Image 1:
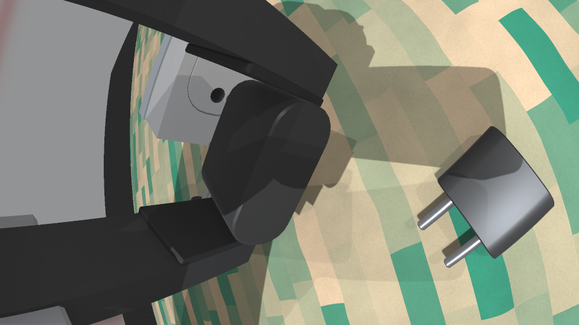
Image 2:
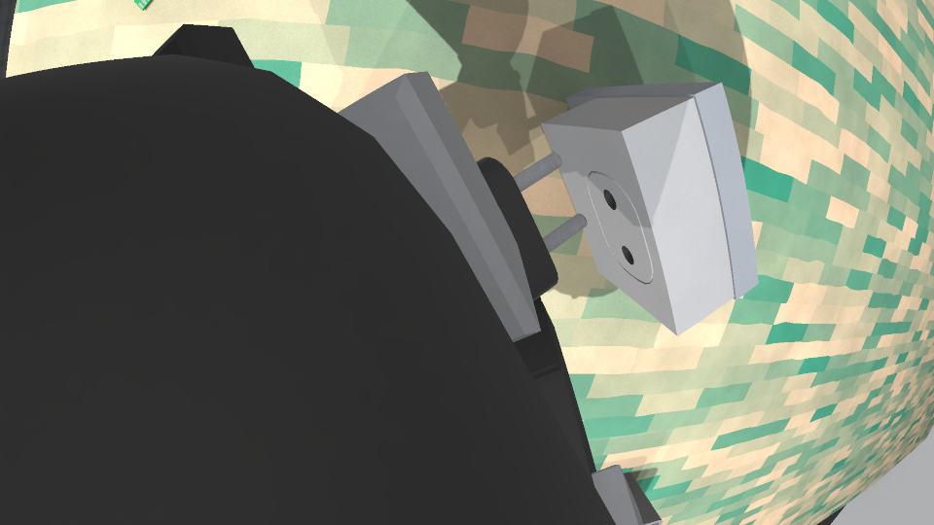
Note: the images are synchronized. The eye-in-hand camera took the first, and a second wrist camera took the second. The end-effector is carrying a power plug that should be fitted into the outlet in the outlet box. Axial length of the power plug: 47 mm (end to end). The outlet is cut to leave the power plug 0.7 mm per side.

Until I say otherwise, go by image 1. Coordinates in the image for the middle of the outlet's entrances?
(226, 73)
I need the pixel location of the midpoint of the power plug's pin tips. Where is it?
(221, 122)
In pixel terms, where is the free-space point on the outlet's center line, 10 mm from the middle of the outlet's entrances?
(238, 79)
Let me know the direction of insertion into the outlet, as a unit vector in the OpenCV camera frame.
[-0.64, -0.48, 0.60]
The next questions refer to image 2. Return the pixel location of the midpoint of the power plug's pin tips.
(570, 189)
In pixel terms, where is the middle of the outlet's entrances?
(619, 228)
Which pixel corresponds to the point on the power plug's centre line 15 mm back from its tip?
(528, 218)
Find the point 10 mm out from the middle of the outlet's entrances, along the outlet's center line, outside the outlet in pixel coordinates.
(591, 243)
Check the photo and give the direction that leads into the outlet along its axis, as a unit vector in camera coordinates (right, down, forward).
[0.89, -0.47, 0.01]
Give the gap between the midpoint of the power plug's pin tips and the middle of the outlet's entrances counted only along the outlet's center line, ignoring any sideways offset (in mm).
10 mm
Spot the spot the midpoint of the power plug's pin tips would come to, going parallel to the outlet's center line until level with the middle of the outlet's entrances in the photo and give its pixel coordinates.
(600, 174)
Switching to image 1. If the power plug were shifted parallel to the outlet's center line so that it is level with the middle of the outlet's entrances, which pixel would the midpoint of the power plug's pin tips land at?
(211, 113)
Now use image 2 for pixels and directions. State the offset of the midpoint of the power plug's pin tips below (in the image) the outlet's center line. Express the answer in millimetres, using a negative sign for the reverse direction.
-16
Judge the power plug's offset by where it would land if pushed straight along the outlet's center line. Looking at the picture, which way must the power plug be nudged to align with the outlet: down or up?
Down
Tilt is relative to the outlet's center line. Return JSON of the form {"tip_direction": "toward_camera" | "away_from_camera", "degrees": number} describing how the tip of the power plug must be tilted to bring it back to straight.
{"tip_direction": "toward_camera", "degrees": 10}
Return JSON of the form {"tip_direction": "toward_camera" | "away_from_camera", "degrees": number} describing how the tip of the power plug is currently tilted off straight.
{"tip_direction": "away_from_camera", "degrees": 10}
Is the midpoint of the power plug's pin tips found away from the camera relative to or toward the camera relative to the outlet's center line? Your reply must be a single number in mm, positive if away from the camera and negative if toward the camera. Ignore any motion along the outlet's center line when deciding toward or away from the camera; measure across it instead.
-7
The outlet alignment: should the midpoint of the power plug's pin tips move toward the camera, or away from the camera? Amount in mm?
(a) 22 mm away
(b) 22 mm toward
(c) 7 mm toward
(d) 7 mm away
d
